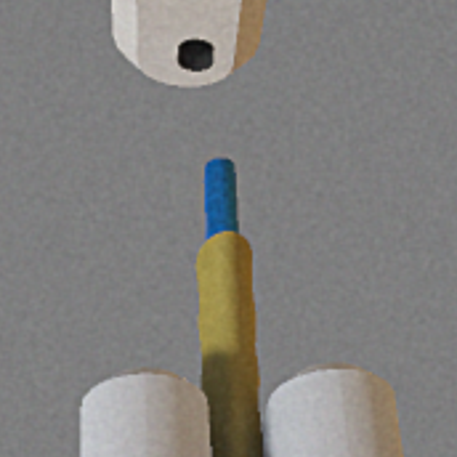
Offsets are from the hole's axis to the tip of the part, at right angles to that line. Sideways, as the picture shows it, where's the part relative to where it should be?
Too far right
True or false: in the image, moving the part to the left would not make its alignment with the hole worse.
True
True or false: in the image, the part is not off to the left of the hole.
True
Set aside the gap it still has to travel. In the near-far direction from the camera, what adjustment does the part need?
Move it nearer the camera.
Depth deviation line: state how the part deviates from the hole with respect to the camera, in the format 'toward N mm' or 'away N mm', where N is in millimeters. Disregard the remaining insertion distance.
away 10.1 mm
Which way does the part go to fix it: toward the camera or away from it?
Toward the camera, 10.1 mm.
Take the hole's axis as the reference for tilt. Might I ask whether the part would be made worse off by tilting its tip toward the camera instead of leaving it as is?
No
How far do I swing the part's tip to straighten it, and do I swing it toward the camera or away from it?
6°, toward the camera
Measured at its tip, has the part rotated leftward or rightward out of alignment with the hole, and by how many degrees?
Leftward, 5°
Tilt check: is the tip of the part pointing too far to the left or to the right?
left
